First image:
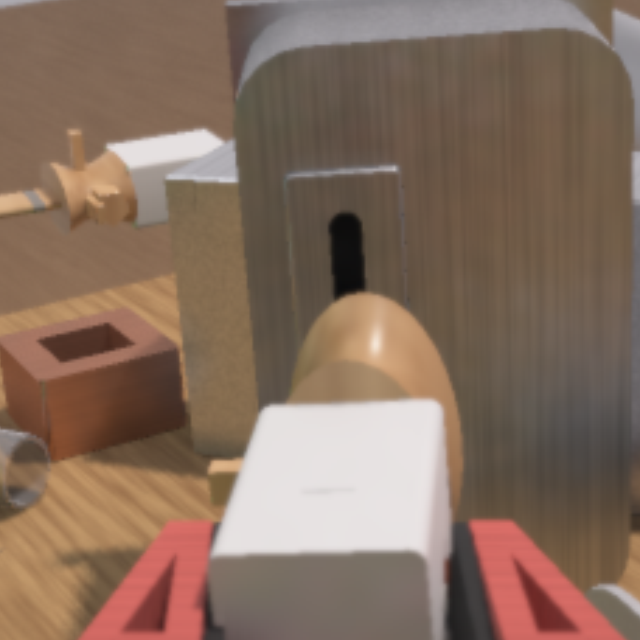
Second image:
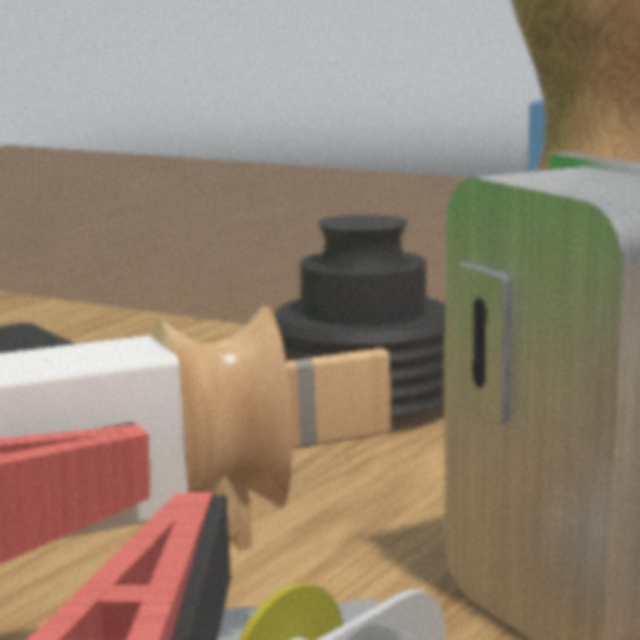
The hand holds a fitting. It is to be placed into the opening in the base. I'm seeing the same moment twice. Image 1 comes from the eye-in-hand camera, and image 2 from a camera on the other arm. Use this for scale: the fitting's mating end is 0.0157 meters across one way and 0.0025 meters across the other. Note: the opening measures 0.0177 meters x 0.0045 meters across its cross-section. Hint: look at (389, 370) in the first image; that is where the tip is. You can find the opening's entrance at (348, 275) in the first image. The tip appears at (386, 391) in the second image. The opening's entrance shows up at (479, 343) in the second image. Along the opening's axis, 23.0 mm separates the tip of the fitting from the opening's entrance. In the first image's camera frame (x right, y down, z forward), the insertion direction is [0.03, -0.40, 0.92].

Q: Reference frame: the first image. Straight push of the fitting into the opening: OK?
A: Not yet. Tilt the fitting's back end 6° right, pivoting on its tip. Shift the fitting 4.4 mm left and 4.6 mm closer to the camera. Then slide it straight in.
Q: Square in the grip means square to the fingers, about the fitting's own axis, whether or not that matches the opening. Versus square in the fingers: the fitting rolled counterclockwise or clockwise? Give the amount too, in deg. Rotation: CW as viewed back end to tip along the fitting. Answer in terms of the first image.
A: Counterclockwise, 6°
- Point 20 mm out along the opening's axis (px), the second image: (388, 358)
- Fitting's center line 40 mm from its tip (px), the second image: (167, 425)
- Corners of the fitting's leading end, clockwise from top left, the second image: (383, 350), (388, 353), (390, 432), (385, 429)
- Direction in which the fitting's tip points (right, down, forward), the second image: [0.90, -0.14, 0.41]
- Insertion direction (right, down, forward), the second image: [0.85, -0.16, 0.50]
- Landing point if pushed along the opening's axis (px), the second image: (492, 372)
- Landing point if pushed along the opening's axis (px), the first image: (383, 305)
